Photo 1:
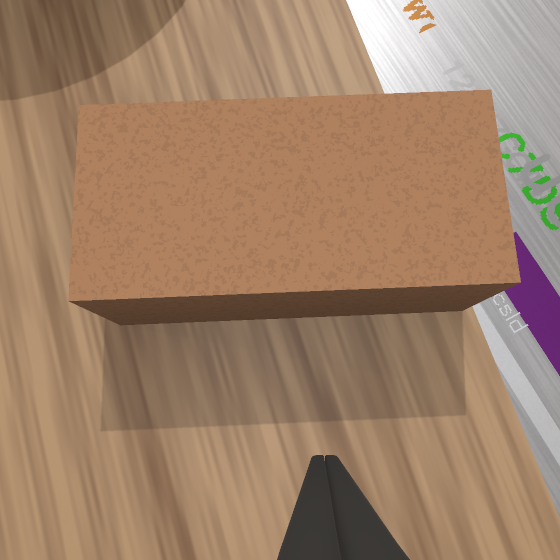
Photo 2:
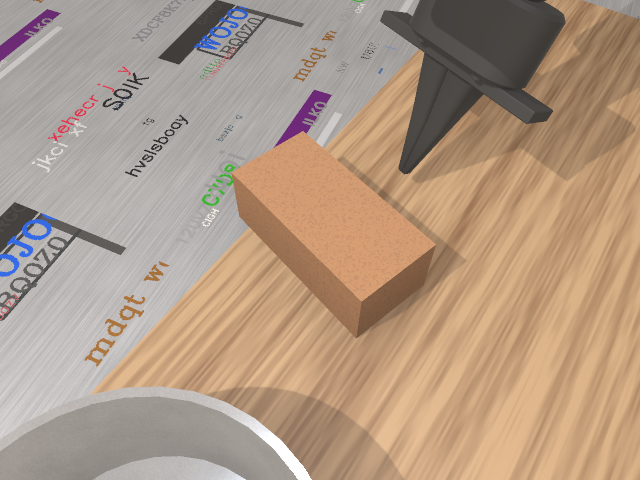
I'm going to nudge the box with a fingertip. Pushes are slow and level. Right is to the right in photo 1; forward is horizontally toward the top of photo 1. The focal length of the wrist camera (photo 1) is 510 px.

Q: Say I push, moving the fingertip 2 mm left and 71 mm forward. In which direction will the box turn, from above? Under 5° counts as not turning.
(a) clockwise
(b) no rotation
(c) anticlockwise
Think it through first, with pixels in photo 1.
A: The push goes from [324, 461] to [310, 170].
In photo 1, it goes mostly up.
The center of mass is at [289, 218]. Projected to the push's height, it's at [288, 223].
The push's line passes right of the center of mass.
Pushing up, right of the center of mass, turns it counterclockwise.
Answer: c

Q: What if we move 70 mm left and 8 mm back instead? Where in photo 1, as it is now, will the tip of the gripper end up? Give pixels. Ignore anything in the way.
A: [10, 500]
